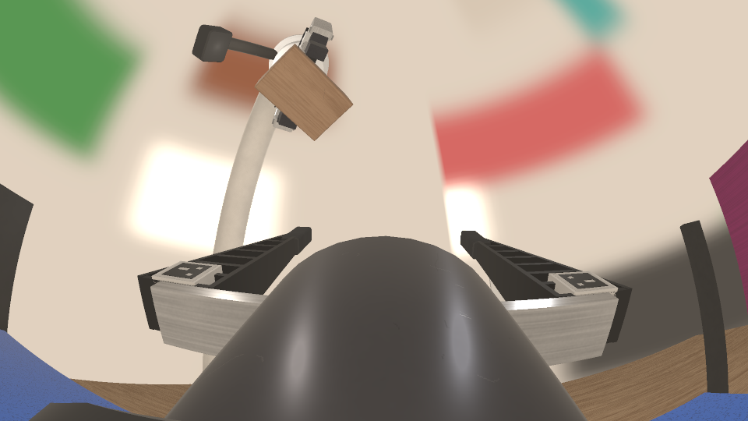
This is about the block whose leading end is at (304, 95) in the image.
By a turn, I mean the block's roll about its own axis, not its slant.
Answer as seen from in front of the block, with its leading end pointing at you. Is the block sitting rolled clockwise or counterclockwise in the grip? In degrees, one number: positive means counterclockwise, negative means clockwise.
-24

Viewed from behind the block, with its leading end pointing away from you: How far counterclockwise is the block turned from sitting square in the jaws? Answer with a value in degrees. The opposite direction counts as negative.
24

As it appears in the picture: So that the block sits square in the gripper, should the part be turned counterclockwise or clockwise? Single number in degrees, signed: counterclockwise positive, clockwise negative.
24
